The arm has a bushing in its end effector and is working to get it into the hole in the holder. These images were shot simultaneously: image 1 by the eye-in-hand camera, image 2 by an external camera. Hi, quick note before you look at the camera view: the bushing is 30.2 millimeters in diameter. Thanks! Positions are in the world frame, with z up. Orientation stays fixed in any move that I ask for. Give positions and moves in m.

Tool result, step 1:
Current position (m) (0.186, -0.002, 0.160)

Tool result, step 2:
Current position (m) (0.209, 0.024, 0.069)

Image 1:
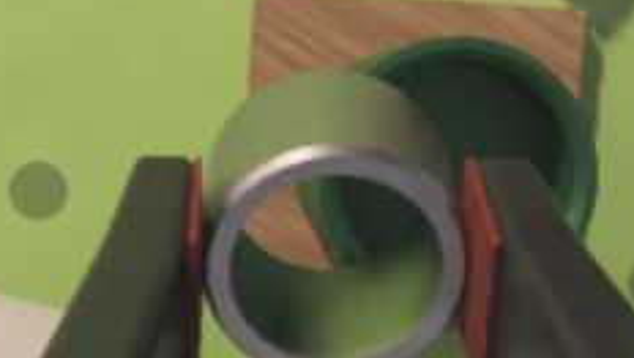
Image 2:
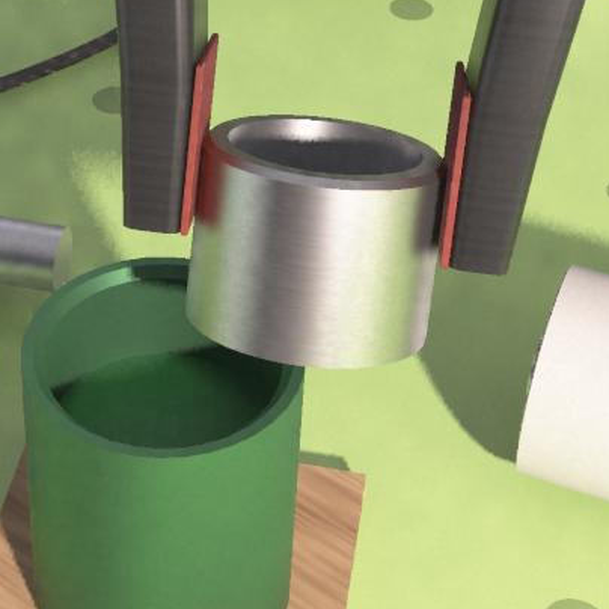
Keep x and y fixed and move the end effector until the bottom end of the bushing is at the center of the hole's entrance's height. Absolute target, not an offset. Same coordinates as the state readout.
(0.209, 0.024, 0.062)
